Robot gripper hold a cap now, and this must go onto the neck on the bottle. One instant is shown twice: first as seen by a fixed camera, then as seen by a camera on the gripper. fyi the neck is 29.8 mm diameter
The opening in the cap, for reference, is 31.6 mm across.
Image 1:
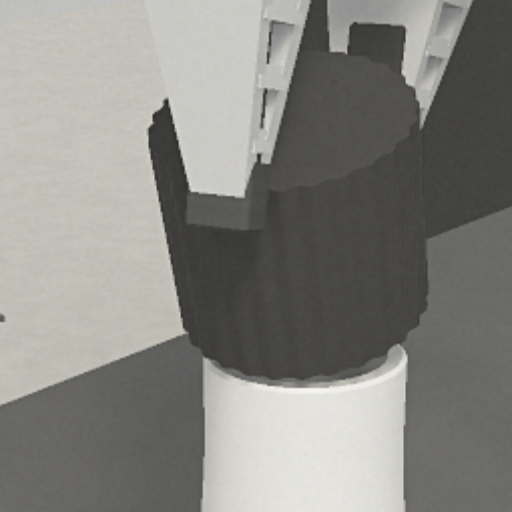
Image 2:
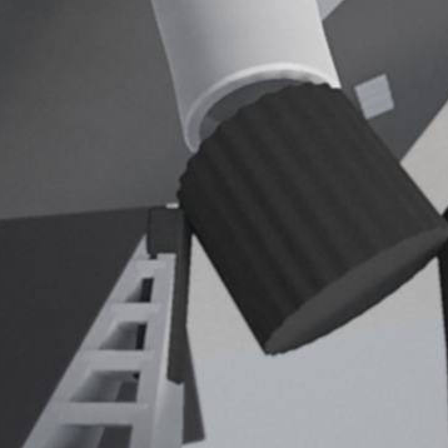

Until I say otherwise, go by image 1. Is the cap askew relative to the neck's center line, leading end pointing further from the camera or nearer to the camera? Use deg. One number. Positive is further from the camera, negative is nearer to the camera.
+17
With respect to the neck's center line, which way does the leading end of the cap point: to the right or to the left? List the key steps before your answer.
Leading end at (304, 302)
20 mm back along its center line: (289, 181)
If it were straight, that would be at (306, 163)
The difference has a component of 15.9 px to the left
At about 7.31 px/mm, that's 15.9 / 7.31 = 2.2 mm
Its tail end leans asin(2.2 / 20) = 6° that way, so its leading end points to the right
=> right
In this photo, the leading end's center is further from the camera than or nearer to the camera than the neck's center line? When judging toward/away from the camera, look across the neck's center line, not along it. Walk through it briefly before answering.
Image 1: leading end at (304, 302), neck at (305, 351)
Image 2: leading end at (266, 162), neck at (265, 126)
Let g be the gap along the axis, d the offset away from image 1's camera, and s the offset to the right in image 1
s ≈ -0.2 mm
In image 1 it looks 7.1 mm out along the axis: 0.94 g + 0.35 d = 7.1
In image 2 it looks -1.3 mm across the axis (right is positive): -0.95 d - 0.31 s = -1.3
Solving: g = 7.0 mm, d = 1.4 mm
=> further
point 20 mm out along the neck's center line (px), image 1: (307, 216)
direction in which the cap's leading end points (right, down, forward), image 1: [0.12, 0.69, 0.72]
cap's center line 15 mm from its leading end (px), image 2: (310, 227)
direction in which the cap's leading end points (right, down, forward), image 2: [-0.51, -0.81, 0.31]
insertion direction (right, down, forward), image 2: [-0.22, -0.92, 0.32]
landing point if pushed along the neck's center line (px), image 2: (258, 130)
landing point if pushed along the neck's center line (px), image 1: (303, 348)
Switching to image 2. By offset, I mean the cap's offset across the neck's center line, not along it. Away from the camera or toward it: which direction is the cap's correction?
Toward the camera.
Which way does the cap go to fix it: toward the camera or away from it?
Toward the camera, 0.7 mm.
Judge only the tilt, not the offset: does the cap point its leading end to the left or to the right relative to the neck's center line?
left
